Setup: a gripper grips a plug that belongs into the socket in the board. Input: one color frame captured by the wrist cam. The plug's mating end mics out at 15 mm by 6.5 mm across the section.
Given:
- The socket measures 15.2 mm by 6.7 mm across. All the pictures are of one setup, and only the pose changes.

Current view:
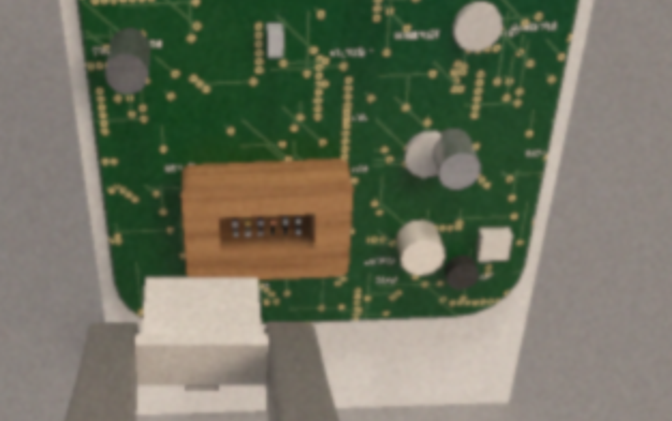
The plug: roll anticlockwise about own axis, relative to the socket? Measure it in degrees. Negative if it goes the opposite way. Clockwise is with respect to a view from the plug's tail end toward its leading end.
-3
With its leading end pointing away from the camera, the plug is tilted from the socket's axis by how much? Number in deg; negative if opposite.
0
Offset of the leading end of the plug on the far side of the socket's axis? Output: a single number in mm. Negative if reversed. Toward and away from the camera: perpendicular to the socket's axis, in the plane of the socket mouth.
-6.8
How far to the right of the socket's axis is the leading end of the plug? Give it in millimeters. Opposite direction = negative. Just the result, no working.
-10.0
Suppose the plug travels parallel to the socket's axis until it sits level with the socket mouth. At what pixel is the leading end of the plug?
x=201, y=200
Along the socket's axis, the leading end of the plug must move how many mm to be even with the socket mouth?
24.2 mm

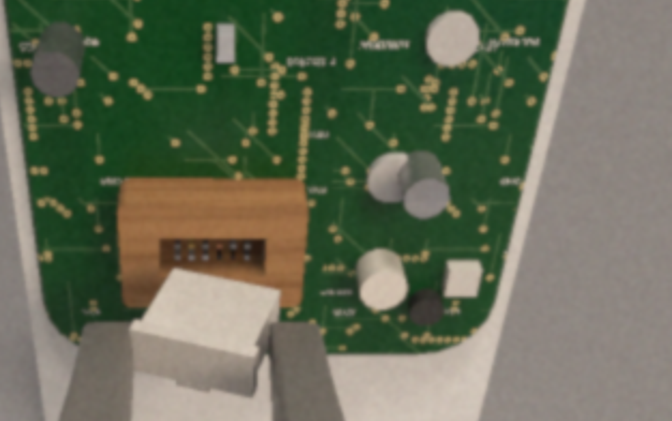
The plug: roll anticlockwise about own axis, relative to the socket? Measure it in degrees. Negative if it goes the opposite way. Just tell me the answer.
0
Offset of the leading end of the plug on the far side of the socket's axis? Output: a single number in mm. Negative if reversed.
0.4
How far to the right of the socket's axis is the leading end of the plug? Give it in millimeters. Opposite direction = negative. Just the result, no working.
1.9
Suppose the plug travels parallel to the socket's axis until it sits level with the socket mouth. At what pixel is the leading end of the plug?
x=225, y=260
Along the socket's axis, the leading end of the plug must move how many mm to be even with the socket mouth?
8.5 mm
